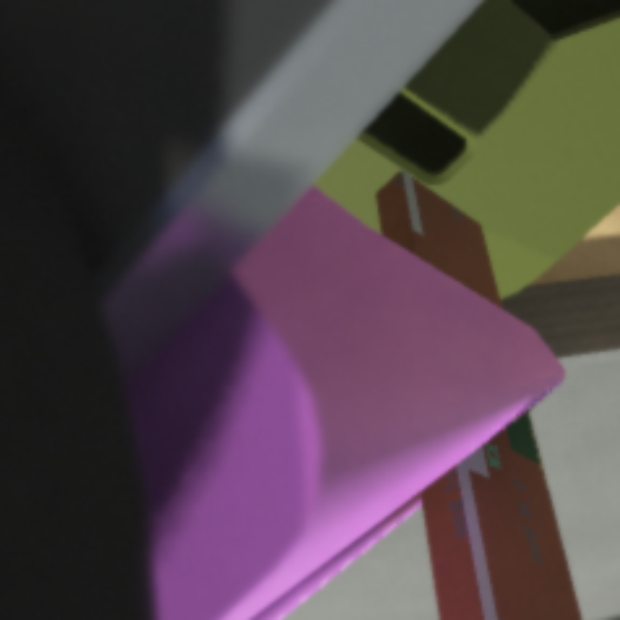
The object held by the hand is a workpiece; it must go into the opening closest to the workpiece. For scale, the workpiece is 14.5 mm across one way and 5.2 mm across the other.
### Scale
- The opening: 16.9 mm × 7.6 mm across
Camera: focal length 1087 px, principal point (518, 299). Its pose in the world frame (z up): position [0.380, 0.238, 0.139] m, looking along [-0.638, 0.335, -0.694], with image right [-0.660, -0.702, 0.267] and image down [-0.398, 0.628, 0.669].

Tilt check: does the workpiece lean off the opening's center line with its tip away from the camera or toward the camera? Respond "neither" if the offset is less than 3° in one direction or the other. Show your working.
Tip at (429, 208)
50 mm back along its center line: (496, 535)
If it were straight, that would be at (539, 529)
The difference has a component of 7.3 px toward the camera
At about 5.81 px/mm, that's 7.3 / 5.81 = 1.3 mm
Its tail end leans asin(1.3 / 50) = 1° that way, so its tip points away from the camera
Answer: neither
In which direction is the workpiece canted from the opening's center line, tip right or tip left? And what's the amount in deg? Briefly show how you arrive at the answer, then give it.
Tip at (429, 208)
50 mm back along its center line: (496, 535)
If it were straight, that would be at (539, 529)
The difference has a component of 43.0 px left
At about 10.6 px/mm, that's 43.0 / 10.6 = 4.1 mm
Its tail end leans asin(4.1 / 50) = 5° that way, so its tip points right
Answer: right, 5°
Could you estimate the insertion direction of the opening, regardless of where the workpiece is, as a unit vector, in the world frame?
[0.00, 0.00, -1.00]
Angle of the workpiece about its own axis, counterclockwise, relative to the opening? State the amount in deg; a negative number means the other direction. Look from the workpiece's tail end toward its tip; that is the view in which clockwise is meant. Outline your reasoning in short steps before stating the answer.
Across its tip, its midline runs from (418, 217) to (439, 198)
Matched to the opening, that would run from (418, 217) to (439, 198)
So it's rolled about 0°
Answer: 0
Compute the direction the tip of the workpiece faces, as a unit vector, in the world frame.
[-0.06, -0.06, -1.00]
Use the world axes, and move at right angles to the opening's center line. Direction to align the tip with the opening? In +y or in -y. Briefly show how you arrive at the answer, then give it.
Move right ≈ 1.0 mm, along [-0.52, -0.85, 0.00]
Move away from the camera ≈ -2.2 mm, along [-0.85, 0.52, 0.00]
y: 1.0 × -0.85 + -2.2 × 0.52 = -2.0 mm
Answer: -y
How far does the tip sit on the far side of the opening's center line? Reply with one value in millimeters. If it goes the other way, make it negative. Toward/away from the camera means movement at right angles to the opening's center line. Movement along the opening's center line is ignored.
2.2
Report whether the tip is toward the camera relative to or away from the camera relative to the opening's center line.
away
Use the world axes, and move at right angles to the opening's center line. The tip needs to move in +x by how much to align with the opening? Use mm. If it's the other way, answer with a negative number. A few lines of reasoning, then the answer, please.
Move right ≈ 1.0 mm, along [-0.52, -0.85, 0.00]
Move away from the camera ≈ -2.2 mm, along [-0.85, 0.52, 0.00]
x: 1.0 × -0.52 + -2.2 × -0.85 = 1.4 mm
Answer: 1.4
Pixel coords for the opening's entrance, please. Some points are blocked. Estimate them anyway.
(411, 135)
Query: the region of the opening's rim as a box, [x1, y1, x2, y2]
[345, 82, 474, 183]
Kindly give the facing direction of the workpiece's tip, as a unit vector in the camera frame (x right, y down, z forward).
[-0.19, -0.68, 0.71]
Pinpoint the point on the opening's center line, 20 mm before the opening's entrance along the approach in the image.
(444, 228)
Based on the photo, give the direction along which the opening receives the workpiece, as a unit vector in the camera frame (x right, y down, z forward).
[-0.27, -0.67, 0.69]
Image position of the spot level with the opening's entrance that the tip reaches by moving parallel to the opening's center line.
(409, 150)
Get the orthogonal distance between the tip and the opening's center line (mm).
2.4 mm
